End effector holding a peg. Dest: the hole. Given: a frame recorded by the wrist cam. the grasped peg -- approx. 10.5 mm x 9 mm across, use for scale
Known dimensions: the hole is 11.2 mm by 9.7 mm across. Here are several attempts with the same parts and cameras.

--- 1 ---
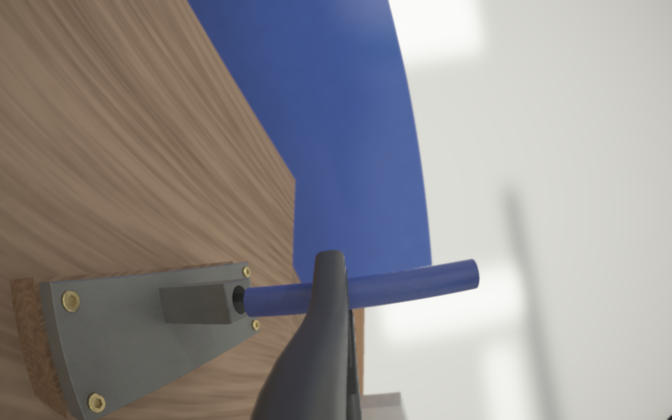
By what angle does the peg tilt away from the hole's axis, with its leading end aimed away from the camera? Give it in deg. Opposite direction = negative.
-9
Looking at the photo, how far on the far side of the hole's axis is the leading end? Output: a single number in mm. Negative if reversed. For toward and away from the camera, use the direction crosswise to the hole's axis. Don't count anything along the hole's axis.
-8.0
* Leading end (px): (249, 302)
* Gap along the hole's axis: 8.1 mm

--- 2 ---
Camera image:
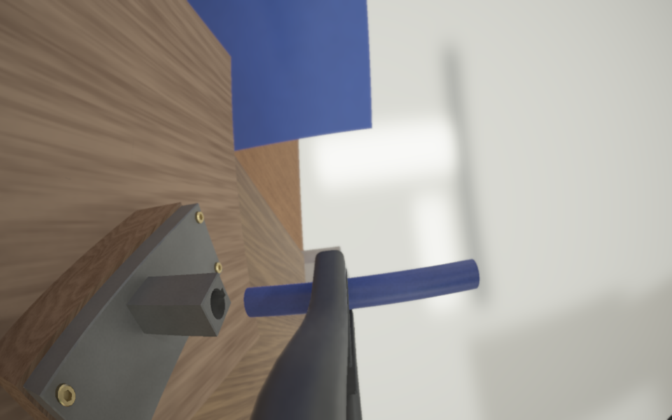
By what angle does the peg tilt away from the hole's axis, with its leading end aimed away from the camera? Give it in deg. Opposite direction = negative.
0
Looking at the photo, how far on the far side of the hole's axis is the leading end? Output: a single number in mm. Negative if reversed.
0.0
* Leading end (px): (249, 302)
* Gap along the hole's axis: 10.7 mm

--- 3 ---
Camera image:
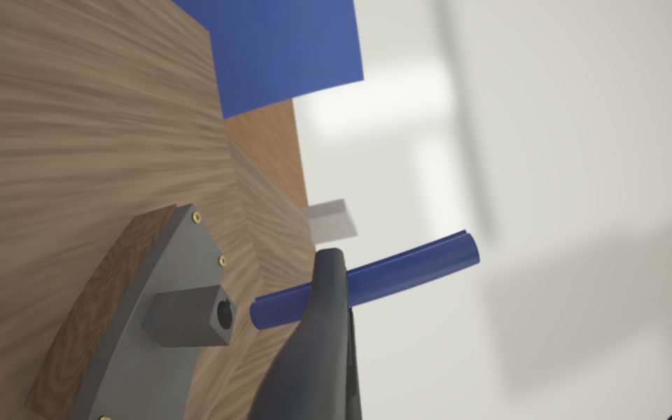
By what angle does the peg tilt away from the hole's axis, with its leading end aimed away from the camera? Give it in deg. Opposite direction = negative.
6
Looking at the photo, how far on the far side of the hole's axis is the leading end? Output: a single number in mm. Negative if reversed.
-1.3
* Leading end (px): (257, 316)
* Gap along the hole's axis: 12.3 mm
